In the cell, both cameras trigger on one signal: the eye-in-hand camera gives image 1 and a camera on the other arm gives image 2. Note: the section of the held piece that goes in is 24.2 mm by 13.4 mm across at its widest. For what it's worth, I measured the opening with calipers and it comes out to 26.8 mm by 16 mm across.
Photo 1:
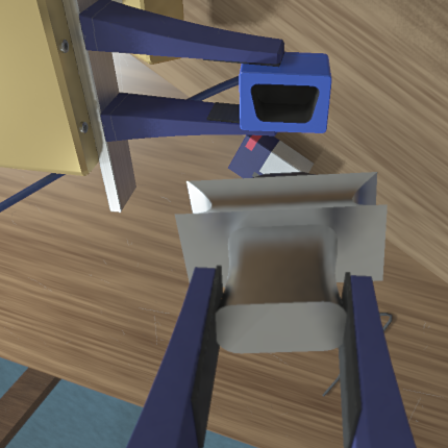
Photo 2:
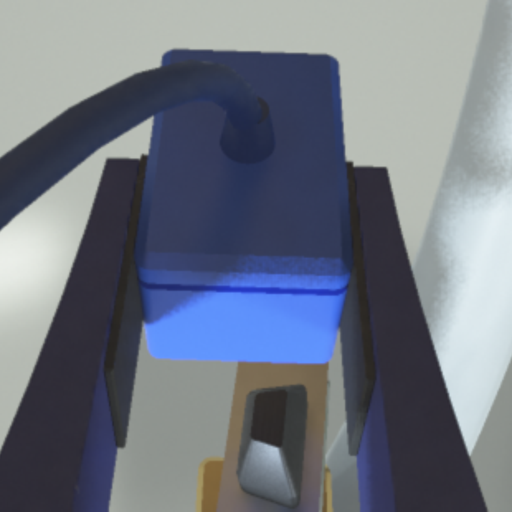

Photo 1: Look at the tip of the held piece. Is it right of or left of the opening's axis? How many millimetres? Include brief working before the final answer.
Leading end at (285, 182), opening at (284, 104)
Gap along the axis ≈ 64.7 mm
Pushed straight in, it lands at (286, 88)
Its miss has a component of 1.6 px right
Scale that way ≈ 2.56 px/mm
Offset = 1.6 / 2.56 = 0.6 mm
=> right, 0.6 mm
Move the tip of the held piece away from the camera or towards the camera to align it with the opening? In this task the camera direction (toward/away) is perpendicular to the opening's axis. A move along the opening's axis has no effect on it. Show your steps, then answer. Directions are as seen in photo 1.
Photo 1: leading end at (285, 182), opening at (284, 104)
Photo 2: leading end at (268, 416), opening at (244, 247)
Let g be the gap along the axis, d the offset away from photo 1's camera, and s the offset to the right in photo 1
s ≈ 0.6 mm
In photo 1 it looks 22.0 mm out along the axis: 0.43 g + 0.9 d = 22.0
In photo 2 it looks 34.3 mm out along the axis: 0.54 g - 0.02 d - 0.84 s = 34.3
Solving: g = 64.2 mm, d = -6.2 mm
=> away
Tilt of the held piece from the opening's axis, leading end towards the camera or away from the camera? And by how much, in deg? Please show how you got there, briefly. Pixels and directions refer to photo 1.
Leading end at (285, 182)
50 mm back along its center line: (281, 294)
If it were straight, that would be at (283, 312)
The difference has a component of 17.5 px towards the camera
At about 3.2 px/mm, that's 17.5 / 3.2 = 5.5 mm
Its tail end leans asin(5.5 / 50) = 6° that way, so its leading end points away from the camera
=> away, 6°
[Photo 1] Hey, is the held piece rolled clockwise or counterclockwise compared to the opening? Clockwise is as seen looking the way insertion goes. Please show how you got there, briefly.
Across its leading end, its midline runs from (264, 183) to (305, 181)
Matched to the opening, that would run from (264, 182) to (305, 183)
So it's rolled about 6° counterclockwise
=> counterclockwise
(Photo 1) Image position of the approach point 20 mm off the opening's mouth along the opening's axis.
(284, 128)
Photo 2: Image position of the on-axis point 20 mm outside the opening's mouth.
(241, 313)
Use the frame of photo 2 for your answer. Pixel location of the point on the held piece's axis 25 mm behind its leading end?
(276, 460)
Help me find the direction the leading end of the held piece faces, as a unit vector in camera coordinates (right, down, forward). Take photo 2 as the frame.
[-0.08, -0.68, -0.73]
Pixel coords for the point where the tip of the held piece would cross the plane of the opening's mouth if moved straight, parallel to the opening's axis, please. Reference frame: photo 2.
(287, 245)
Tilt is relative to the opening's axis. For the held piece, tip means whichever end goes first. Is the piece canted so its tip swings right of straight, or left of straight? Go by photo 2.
Left
